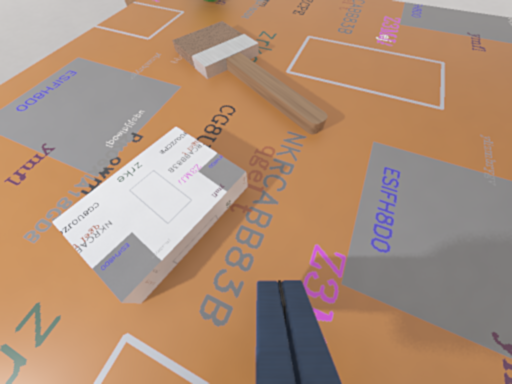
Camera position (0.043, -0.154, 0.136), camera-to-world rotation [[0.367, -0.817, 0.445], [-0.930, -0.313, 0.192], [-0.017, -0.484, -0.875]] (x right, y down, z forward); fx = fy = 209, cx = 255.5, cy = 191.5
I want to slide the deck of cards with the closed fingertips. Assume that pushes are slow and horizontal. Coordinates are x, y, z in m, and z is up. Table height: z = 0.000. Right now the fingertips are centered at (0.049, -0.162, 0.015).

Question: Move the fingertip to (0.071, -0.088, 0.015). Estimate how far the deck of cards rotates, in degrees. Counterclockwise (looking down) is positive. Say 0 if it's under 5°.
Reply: 0

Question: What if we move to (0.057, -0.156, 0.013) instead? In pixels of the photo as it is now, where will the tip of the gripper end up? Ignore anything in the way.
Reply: (273, 281)

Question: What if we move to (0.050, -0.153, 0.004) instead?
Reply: (263, 292)

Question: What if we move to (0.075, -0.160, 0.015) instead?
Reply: (291, 252)

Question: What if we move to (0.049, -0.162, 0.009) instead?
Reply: (278, 300)

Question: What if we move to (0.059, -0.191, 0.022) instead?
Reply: (345, 305)
